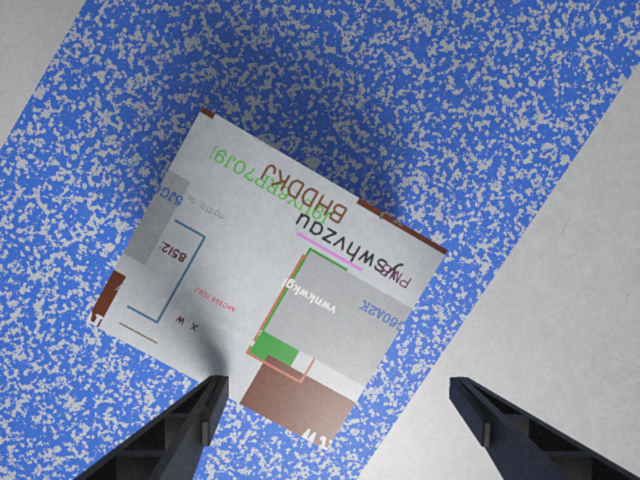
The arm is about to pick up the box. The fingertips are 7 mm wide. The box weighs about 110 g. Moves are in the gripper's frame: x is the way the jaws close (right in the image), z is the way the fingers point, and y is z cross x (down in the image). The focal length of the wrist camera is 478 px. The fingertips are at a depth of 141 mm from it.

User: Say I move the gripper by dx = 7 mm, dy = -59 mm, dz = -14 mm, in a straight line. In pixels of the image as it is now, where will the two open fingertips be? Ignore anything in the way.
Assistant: [246, 184] and [500, 188]

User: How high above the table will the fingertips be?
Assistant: 91 mm

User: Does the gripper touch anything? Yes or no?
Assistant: No
